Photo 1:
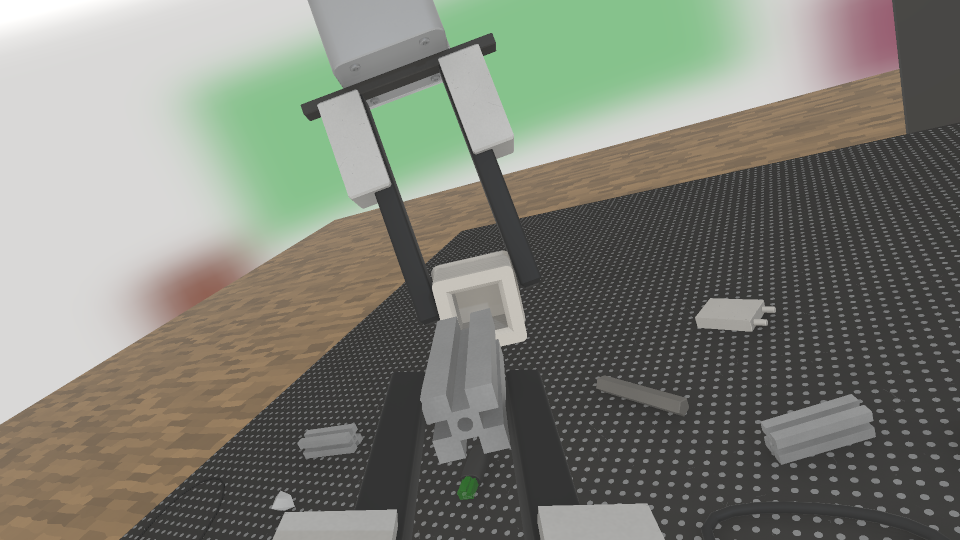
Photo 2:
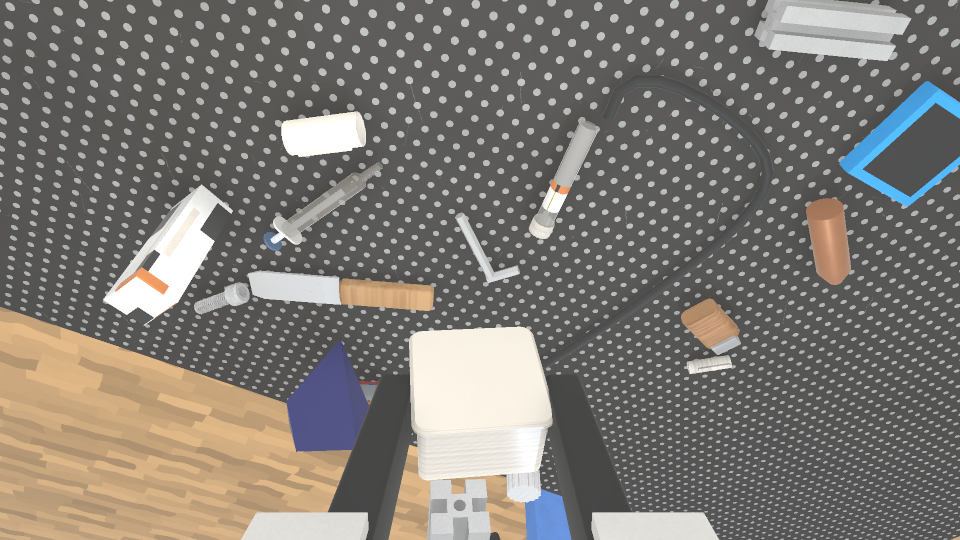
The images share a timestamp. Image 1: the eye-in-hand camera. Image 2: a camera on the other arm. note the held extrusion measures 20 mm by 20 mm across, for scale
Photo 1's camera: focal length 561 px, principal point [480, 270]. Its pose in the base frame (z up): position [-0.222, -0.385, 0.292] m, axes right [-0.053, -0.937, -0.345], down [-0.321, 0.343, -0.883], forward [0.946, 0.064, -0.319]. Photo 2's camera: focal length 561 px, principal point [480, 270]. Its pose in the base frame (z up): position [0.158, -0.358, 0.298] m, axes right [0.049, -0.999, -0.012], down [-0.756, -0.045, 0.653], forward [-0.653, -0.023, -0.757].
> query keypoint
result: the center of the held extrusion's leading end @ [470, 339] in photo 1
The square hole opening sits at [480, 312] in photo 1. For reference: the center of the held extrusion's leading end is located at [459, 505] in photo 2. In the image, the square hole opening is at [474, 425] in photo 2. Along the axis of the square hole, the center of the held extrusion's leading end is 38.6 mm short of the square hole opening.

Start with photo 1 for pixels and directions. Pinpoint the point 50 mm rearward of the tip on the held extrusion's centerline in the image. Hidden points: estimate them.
[466, 405]

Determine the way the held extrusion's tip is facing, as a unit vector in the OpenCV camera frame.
[0.01, -0.26, 0.96]

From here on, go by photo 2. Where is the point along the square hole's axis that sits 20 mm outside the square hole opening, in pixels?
[471, 462]

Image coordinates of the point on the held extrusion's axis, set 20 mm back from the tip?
[456, 535]

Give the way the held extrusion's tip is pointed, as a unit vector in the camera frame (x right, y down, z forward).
[0.09, -0.80, -0.59]

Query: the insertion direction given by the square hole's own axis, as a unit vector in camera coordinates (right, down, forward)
[0.05, -0.80, -0.60]

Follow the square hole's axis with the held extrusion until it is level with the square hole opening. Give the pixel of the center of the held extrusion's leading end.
[463, 436]

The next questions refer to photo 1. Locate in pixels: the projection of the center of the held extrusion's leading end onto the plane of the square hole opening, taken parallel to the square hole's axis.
[469, 305]

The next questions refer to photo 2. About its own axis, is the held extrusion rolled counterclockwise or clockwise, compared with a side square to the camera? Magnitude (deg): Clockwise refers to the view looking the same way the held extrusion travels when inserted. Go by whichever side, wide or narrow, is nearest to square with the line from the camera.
Clockwise, 9°

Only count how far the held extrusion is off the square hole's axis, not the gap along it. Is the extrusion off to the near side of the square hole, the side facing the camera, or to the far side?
near

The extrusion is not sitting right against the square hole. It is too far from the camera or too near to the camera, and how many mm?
Too near to the camera, by 5 mm.

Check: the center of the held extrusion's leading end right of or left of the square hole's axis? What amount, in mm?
Left, 3 mm

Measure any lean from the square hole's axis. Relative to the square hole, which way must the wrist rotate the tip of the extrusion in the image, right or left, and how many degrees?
Left, 2 degrees

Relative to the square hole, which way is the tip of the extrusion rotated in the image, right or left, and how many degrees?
Right, 2 degrees

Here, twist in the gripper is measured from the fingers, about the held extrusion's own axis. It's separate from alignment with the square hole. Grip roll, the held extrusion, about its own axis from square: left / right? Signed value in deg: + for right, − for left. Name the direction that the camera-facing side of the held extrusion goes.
-15

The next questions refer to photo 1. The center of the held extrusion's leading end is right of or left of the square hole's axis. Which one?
Left
